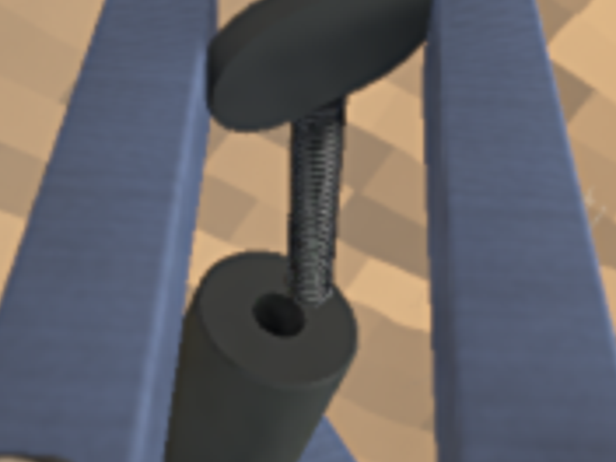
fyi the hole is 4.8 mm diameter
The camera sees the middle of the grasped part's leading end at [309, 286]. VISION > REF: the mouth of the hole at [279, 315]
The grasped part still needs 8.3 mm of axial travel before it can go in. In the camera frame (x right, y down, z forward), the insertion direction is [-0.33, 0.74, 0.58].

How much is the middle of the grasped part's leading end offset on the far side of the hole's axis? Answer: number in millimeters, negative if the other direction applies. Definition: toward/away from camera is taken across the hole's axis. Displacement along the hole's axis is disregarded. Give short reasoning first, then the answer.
Tip at [309, 286], hole at [279, 315]
Gap along the axis ≈ 8.3 mm
Pushed straight in, it lands at [278, 348]
Its miss has a component of 29.7 px closer to the camera
Scale that way ≈ 8.77 px/mm
Offset = 29.7 / 8.77 = 3.4 mm
Answer: -3.4

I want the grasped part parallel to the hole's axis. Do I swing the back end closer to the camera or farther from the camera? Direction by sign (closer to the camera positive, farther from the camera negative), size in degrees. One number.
-19

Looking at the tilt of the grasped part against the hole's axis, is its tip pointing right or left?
Right
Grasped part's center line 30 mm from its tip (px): [320, 78]
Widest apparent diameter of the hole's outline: 56 px
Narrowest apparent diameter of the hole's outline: 41 px
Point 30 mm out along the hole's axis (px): [400, 69]
